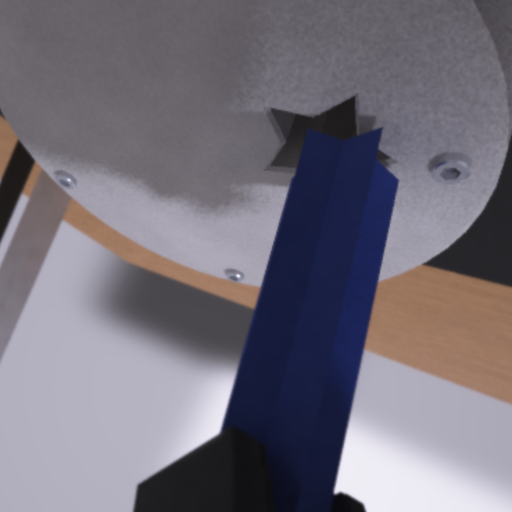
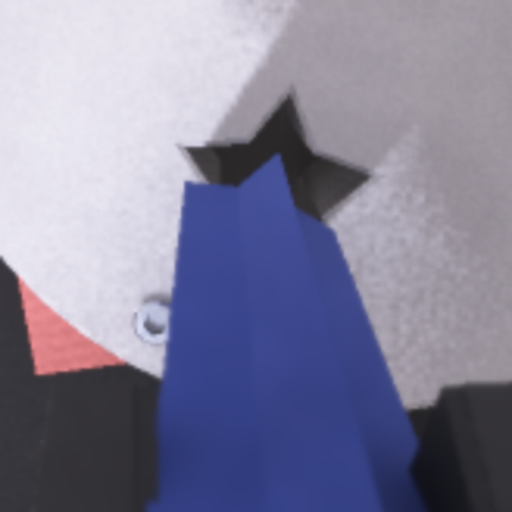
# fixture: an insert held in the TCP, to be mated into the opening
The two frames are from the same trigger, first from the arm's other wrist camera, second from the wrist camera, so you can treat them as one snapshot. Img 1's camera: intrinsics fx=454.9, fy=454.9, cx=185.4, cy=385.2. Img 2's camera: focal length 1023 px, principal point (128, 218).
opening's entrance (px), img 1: (321, 150)
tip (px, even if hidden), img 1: (344, 161)
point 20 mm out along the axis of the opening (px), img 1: (291, 239)
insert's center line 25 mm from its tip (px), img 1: (316, 274)
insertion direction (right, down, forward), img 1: [0.33, -0.93, 0.17]
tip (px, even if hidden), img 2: (250, 226)
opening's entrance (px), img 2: (273, 192)
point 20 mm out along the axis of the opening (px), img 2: (281, 220)
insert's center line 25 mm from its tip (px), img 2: (258, 291)
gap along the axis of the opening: 2.2 mm
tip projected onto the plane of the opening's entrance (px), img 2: (250, 223)
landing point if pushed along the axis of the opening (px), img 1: (347, 151)
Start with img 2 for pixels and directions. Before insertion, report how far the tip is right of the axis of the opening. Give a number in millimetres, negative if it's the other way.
-2.9
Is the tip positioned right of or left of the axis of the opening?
left
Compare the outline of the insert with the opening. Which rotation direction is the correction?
Counterclockwise
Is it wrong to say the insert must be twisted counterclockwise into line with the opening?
No
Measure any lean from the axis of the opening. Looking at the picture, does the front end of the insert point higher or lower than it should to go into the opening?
higher
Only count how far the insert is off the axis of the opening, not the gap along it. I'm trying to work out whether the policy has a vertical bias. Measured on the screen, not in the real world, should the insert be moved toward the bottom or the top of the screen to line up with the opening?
Top
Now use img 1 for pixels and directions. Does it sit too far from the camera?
No.
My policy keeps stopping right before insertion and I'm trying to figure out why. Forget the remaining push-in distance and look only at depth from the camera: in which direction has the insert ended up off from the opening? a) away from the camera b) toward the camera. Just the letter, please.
b
